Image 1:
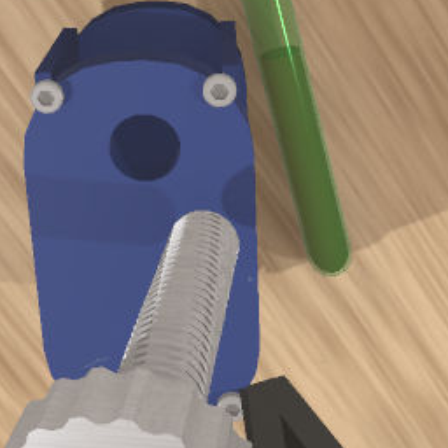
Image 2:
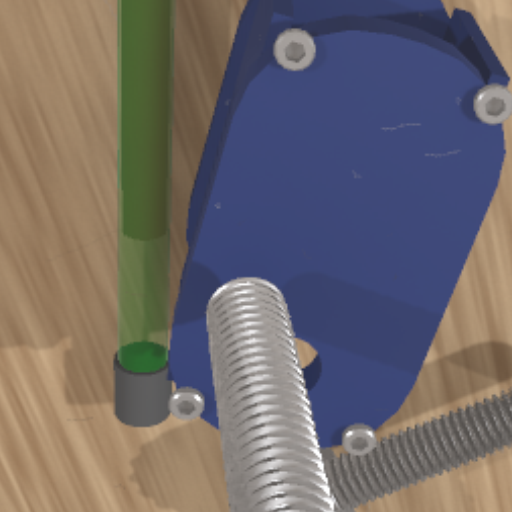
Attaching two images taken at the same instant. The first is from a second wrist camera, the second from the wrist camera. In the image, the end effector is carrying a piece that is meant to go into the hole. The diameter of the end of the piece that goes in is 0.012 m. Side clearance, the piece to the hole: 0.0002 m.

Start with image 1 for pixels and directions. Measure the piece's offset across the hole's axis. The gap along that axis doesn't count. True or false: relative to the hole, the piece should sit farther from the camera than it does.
False
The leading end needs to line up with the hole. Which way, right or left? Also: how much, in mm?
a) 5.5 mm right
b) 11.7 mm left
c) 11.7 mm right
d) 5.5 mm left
b
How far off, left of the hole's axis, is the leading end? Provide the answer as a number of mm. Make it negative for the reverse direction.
-11.7
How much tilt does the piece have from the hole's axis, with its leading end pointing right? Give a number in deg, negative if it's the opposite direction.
7.1
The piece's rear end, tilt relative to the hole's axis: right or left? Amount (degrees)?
left, 7.1°
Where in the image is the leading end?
(204, 240)
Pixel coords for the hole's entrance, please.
(144, 148)
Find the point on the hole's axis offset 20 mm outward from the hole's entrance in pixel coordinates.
(135, 196)
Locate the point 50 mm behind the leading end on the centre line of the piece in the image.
(147, 433)
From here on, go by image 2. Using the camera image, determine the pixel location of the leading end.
(246, 309)
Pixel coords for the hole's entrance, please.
(283, 368)
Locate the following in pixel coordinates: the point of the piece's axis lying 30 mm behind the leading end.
(271, 451)
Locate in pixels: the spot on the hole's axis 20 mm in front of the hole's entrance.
(285, 452)
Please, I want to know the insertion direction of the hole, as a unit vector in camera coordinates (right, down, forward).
[-0.05, -0.45, 0.89]
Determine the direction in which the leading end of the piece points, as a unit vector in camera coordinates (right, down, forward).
[-0.17, -0.48, 0.86]
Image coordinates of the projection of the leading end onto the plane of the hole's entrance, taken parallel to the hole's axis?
(246, 281)
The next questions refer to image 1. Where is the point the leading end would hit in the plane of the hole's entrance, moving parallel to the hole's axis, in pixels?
(205, 221)
